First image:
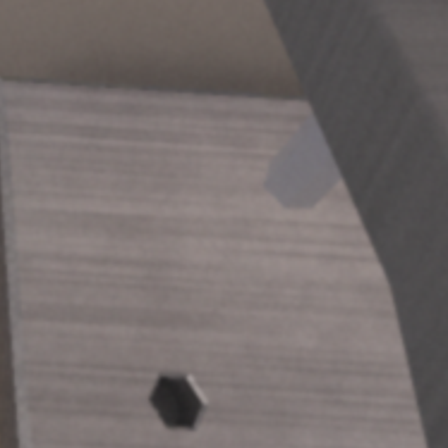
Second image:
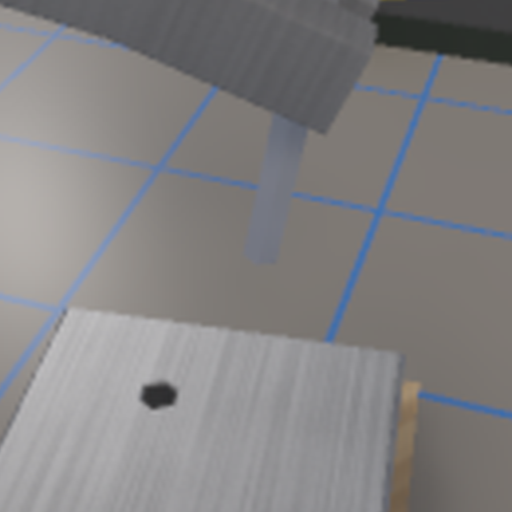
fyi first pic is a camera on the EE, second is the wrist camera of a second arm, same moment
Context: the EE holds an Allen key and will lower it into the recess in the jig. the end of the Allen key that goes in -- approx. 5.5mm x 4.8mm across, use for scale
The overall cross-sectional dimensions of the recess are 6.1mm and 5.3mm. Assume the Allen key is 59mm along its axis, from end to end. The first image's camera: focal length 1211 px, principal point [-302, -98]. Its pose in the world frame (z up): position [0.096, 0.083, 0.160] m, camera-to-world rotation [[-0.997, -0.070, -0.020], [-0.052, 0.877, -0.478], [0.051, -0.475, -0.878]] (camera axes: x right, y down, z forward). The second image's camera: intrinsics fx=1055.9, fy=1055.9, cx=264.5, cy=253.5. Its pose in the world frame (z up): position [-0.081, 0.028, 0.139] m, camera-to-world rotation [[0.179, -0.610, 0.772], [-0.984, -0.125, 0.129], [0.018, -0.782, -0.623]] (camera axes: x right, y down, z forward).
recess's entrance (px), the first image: [178, 401]
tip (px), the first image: [289, 186]
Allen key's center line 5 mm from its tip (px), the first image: [309, 164]
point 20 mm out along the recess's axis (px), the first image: [258, 379]
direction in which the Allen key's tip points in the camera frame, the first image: [0.01, 0.61, 0.79]
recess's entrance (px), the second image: [158, 394]
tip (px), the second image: [260, 255]
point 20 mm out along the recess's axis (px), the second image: [152, 301]
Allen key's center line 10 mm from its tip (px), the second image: [273, 196]
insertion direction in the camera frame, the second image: [-0.02, 0.78, 0.62]
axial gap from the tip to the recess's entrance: 31.9 mm
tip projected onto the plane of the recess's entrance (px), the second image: [257, 411]
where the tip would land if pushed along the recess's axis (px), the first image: [163, 256]
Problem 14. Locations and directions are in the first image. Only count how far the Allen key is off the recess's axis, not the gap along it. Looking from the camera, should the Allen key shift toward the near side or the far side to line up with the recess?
Near side
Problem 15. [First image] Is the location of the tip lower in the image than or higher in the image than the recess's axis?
higher
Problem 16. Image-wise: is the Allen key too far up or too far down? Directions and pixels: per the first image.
Too far up
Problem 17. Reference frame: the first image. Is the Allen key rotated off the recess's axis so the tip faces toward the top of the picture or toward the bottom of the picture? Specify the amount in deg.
10° down
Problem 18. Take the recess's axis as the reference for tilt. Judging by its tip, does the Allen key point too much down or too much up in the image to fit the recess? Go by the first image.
down
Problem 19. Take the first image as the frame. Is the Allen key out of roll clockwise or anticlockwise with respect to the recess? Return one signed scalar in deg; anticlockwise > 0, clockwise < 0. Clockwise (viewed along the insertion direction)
3
